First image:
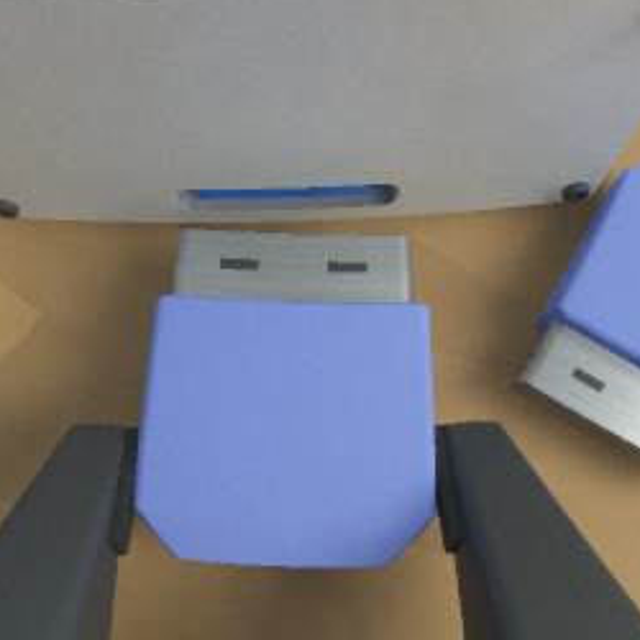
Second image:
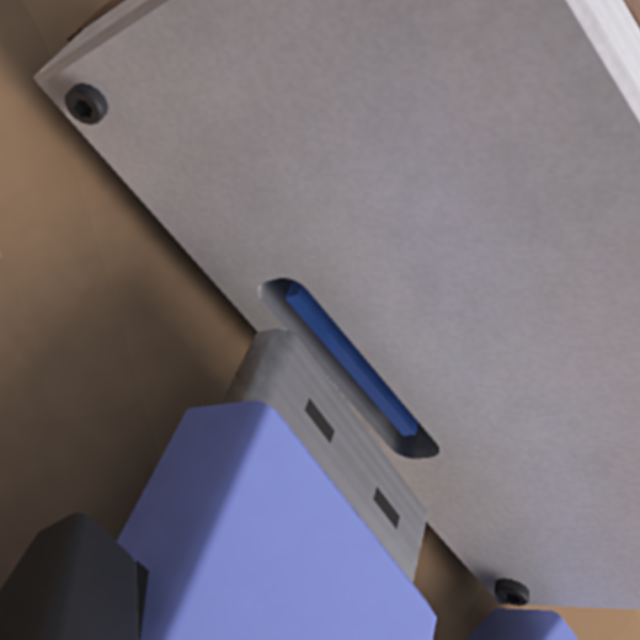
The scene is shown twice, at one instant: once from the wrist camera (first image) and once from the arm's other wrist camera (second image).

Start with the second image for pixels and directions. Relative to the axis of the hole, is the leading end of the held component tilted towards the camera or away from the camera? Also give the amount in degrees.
2° away

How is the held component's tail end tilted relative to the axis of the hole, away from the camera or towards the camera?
towards

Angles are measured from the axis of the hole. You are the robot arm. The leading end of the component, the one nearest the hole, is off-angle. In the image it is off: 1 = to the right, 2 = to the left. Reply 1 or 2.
1

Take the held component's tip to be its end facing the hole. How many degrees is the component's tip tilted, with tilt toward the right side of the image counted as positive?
2°

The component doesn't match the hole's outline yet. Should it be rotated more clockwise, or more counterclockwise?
It should be rotated more counterclockwise.

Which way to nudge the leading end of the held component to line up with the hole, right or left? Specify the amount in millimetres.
1.0 mm left

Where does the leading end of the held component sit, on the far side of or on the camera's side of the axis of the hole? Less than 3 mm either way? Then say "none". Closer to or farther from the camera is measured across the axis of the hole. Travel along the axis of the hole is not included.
none

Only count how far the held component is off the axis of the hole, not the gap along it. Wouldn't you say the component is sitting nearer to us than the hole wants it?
No

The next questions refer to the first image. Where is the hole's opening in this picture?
(285, 199)

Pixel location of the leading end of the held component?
(294, 240)

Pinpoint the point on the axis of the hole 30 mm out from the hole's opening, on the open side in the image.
(287, 397)

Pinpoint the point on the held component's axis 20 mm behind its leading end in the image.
(289, 375)

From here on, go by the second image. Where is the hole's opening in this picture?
(351, 373)

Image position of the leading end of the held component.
(343, 428)

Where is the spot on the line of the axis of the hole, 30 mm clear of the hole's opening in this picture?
(273, 626)

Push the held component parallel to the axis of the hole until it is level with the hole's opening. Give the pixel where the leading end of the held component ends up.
(357, 380)

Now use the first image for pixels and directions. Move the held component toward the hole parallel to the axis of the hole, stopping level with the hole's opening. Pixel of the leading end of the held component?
(293, 198)

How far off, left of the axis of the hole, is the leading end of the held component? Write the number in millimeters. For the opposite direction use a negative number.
-1.2

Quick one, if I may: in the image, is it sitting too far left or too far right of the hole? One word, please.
right

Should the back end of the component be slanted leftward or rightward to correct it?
It should be slanted rightward.

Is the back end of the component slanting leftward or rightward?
It slants leftward.
